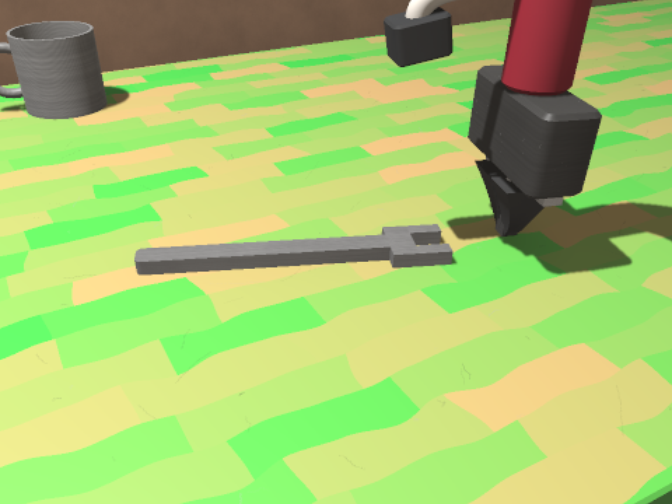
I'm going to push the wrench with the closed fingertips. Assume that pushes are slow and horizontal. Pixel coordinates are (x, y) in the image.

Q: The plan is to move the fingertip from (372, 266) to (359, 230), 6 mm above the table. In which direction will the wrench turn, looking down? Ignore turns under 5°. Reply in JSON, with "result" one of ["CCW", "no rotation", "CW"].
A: {"result": "CCW"}
